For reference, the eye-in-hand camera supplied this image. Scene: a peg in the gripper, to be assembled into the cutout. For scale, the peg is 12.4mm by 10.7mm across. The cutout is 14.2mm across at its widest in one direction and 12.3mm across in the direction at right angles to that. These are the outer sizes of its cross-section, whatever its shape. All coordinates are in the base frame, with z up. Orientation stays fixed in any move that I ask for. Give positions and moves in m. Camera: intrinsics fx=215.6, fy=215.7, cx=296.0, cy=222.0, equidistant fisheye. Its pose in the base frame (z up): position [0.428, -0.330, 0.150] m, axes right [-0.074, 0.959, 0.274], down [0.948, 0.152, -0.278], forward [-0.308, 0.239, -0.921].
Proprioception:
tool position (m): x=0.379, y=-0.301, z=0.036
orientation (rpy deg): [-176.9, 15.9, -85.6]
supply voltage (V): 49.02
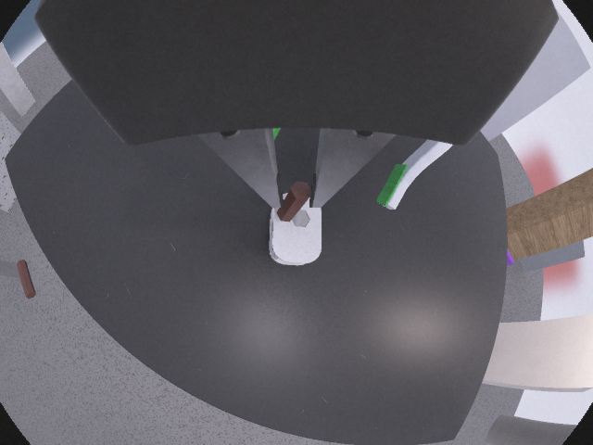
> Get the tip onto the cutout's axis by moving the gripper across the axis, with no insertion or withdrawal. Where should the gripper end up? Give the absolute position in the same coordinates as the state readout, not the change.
x=0.380, y=-0.290, z=0.036
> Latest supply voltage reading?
49.02 V
